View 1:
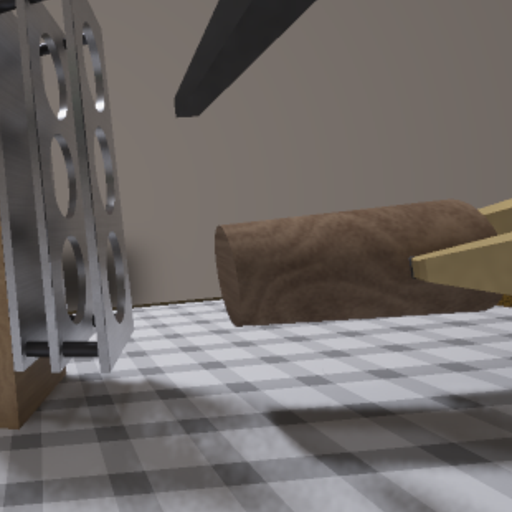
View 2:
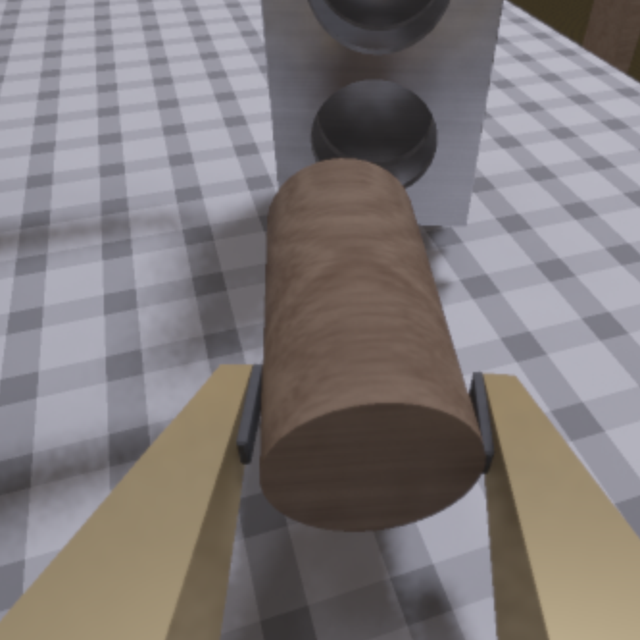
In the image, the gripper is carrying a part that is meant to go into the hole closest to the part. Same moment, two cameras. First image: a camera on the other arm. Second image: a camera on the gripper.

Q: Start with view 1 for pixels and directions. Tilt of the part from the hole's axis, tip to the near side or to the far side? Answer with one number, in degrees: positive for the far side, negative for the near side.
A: -7

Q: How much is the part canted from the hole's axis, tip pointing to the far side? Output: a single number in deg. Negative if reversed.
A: -7

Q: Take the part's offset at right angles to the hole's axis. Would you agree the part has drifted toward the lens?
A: Yes

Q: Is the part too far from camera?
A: No
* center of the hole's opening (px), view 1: (116, 276)
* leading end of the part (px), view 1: (226, 275)
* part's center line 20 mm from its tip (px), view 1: (296, 268)
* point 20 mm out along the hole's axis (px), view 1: (175, 273)
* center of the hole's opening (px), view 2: (373, 142)
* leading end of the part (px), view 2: (340, 225)
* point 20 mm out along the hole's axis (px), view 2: (372, 184)
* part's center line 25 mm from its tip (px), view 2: (350, 302)
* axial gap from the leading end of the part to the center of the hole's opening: 36 mm
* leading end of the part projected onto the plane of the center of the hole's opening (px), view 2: (348, 144)
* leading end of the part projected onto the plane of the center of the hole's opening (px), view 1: (113, 280)
